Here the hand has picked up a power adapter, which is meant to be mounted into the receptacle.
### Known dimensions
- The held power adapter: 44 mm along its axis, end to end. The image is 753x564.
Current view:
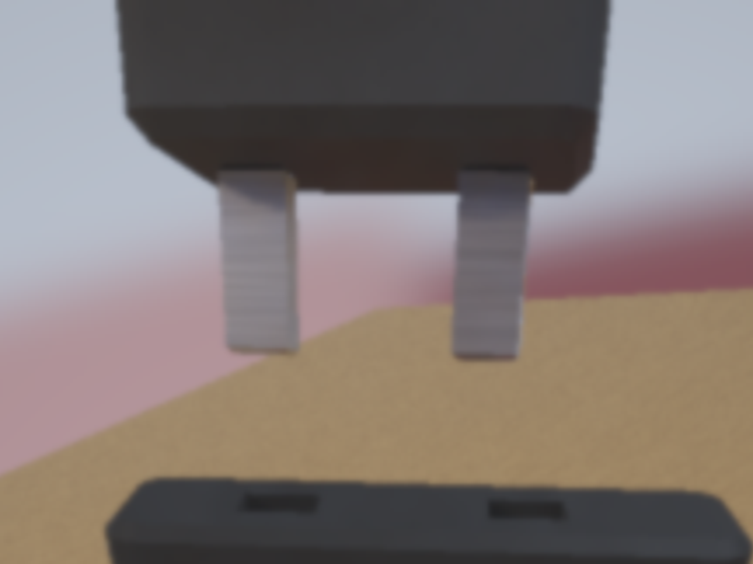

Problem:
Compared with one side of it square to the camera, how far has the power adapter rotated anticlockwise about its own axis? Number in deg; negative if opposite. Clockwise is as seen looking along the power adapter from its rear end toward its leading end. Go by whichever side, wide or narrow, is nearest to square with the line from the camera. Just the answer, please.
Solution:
-10.9
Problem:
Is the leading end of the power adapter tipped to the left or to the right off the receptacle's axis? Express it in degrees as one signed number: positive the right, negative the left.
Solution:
-1.2
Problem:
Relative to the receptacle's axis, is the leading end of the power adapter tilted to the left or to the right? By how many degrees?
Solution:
1.2° left
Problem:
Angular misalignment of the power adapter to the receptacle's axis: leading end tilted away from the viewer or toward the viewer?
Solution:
Toward
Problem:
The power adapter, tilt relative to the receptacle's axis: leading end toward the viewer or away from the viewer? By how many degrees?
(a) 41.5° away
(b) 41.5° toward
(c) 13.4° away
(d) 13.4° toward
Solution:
d
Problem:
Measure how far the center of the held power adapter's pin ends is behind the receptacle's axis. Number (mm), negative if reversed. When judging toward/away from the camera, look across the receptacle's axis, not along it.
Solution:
+17.2
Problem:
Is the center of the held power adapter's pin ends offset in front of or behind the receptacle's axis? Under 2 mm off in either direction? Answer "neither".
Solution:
Behind
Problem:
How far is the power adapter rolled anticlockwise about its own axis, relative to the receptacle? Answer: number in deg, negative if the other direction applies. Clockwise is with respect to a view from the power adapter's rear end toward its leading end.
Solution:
-7.5
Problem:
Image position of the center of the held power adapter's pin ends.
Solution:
(372, 357)
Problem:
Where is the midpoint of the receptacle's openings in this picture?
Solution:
(403, 506)
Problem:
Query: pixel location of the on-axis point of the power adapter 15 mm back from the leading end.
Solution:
(375, 169)
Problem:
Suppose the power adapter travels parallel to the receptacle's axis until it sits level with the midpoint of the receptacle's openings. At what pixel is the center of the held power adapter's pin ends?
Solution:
(373, 449)
